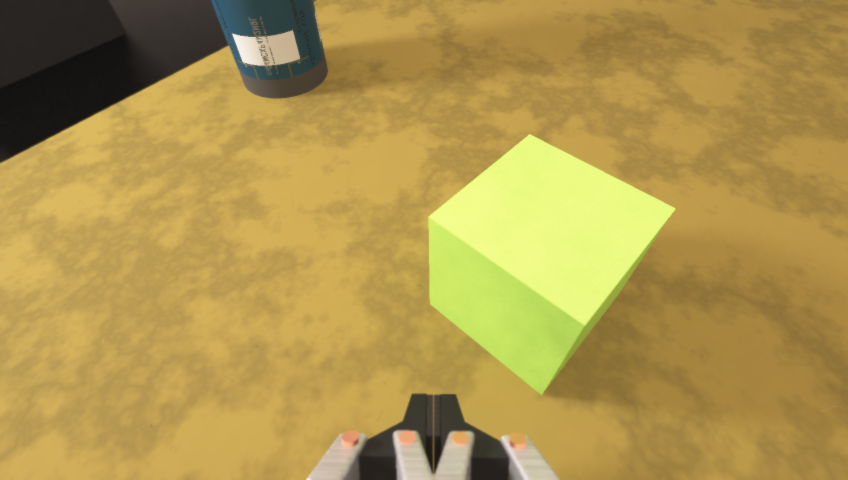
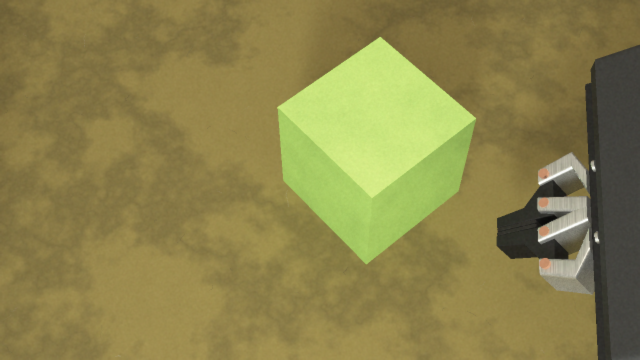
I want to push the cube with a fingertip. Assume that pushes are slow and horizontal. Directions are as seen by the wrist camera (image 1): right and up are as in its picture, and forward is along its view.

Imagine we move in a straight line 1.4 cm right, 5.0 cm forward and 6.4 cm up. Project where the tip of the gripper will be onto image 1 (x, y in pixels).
[463, 220]

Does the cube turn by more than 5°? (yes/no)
yes
